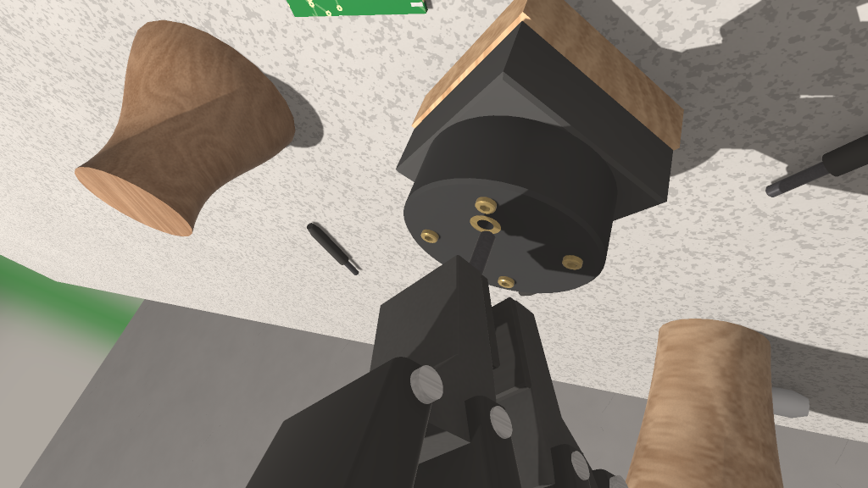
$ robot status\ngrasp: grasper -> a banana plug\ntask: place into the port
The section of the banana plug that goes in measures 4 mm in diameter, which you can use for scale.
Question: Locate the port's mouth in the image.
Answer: x=485, y=224
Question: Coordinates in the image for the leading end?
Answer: x=488, y=234
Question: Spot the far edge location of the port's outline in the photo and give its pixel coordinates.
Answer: x=484, y=228
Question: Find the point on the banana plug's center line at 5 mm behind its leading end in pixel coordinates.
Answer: x=482, y=250
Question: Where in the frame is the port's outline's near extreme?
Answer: x=486, y=220
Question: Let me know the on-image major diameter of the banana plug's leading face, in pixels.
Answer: 11 px
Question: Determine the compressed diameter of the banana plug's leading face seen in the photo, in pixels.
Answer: 6 px
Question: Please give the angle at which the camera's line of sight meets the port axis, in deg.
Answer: 59.5°
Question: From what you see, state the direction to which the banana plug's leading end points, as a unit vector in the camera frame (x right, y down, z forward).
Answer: [0.35, -0.82, 0.46]
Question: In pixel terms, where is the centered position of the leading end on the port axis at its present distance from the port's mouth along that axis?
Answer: x=481, y=235
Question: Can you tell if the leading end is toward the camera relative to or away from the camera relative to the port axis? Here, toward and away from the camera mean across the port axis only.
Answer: Toward
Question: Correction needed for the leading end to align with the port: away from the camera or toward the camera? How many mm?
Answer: Away, 2 mm
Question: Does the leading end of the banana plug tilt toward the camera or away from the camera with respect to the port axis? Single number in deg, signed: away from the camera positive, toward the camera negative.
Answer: +1.4
